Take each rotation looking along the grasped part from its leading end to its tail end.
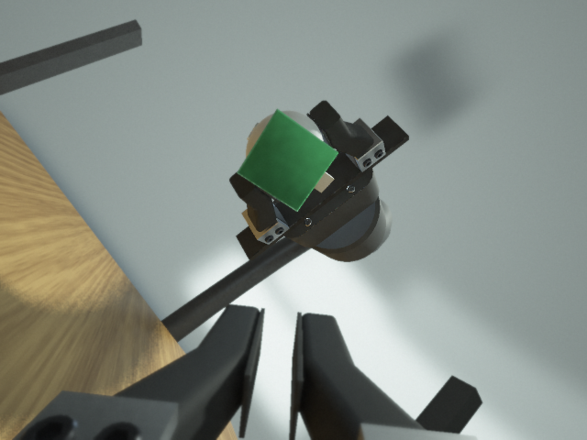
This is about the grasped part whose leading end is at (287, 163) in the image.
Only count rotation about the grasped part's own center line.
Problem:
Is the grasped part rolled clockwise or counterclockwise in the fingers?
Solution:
counterclockwise

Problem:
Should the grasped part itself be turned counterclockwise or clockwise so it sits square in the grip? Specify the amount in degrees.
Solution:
17° clockwise
